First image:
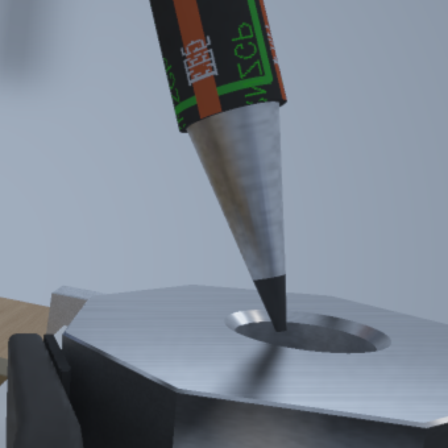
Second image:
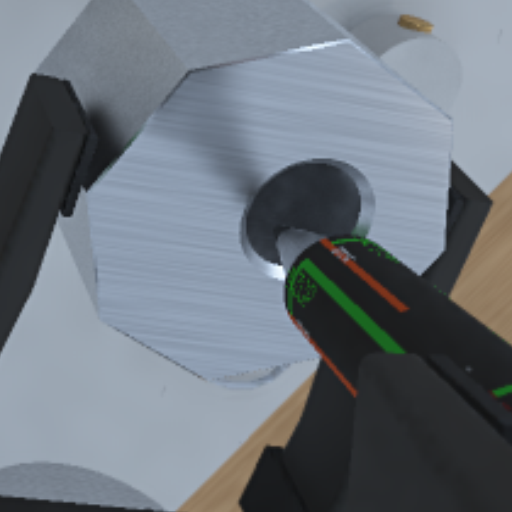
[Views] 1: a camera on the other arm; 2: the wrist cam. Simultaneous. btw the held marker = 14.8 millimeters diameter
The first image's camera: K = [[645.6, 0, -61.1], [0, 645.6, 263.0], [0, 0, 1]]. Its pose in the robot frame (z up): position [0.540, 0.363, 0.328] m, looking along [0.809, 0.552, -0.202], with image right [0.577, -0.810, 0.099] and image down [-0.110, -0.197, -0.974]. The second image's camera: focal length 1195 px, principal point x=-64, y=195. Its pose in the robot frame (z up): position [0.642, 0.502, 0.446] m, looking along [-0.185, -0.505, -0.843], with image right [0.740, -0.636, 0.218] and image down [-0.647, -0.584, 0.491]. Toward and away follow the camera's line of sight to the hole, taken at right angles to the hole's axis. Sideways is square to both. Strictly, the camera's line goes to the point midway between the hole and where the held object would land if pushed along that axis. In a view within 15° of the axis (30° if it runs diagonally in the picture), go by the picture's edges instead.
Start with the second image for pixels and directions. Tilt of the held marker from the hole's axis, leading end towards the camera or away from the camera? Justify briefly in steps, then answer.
If it were straight, the held marker would be seen about 38° from end-on
It's seen about 20° from end-on
Its back end leans 38 - 20 = 18° towards the camera, so its leading end points away from the camera
So: away
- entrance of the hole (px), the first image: x=303, y=329
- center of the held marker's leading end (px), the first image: x=281, y=330
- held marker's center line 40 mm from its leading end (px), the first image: x=219, y=65
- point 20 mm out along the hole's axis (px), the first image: x=319, y=194
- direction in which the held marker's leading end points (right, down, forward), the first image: [0.21, 0.98, -0.04]
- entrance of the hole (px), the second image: x=307, y=220
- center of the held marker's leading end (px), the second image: x=278, y=229
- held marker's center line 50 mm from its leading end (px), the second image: x=390, y=336
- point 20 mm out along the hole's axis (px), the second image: x=364, y=291
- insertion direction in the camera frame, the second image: [-0.13, -0.47, 0.87]
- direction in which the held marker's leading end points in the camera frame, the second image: [0.02, -0.21, 0.98]
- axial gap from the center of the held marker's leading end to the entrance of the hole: 0.4 mm
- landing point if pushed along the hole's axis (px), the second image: x=277, y=228
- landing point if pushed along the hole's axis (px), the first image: x=281, y=333
